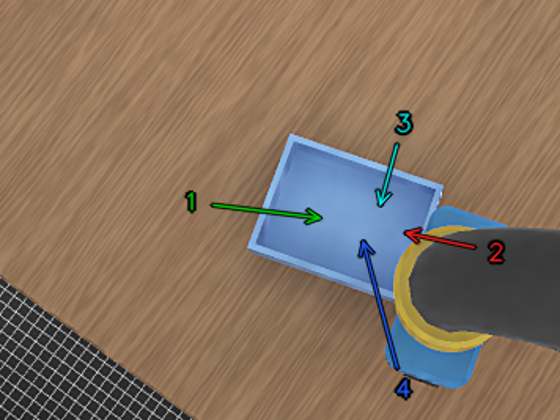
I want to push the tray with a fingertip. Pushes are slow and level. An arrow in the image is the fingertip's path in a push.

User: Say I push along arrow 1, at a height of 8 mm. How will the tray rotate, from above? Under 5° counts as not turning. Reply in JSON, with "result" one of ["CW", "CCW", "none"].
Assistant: {"result": "none"}
